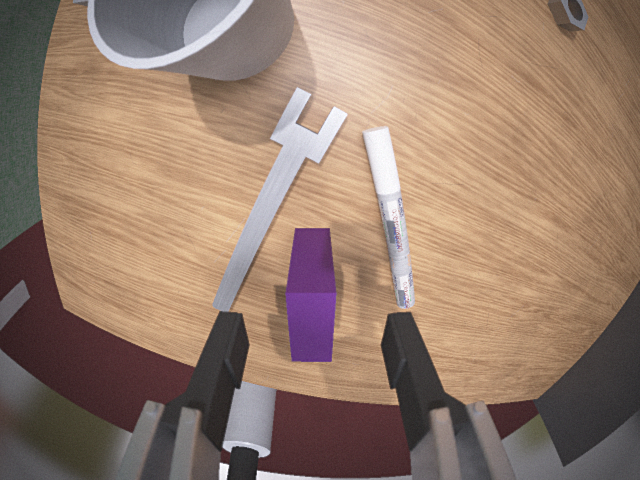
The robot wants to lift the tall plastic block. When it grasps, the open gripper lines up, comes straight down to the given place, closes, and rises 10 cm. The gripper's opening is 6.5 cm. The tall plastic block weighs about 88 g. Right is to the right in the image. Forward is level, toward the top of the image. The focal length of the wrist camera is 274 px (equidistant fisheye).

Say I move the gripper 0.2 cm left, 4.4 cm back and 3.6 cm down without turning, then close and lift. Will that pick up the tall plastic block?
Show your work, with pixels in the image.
Open fingertips: (264, 335) and (361, 335)
Their height above the table: 5.1 cm
Way in: clear.
The fingers overlap it by 2.1 cm from their tips.
Width at the pads: 2.4 cm
Once gripped, the pads press on it head-on.
Weight: about 88 g
Center of mass: (311, 291), 2.4 cm horizontally from the middle of where it's gripped
The pads can hold that.
Answer: Yes

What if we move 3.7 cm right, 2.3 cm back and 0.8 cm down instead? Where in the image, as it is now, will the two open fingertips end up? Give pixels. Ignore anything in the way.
(323, 348) and (435, 341)

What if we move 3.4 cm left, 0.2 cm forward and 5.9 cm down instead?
(214, 258) and (312, 259)
